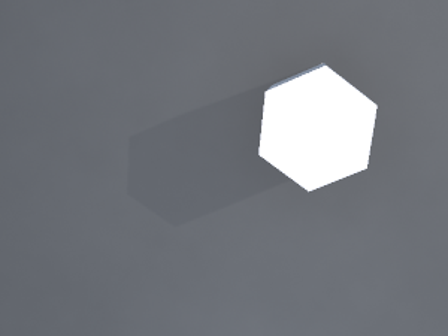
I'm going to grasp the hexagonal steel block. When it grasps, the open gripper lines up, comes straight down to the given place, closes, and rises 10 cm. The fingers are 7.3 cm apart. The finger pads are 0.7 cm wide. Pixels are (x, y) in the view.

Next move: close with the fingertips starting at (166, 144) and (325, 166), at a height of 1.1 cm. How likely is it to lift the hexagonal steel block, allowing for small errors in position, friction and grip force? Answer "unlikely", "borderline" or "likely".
unlikely
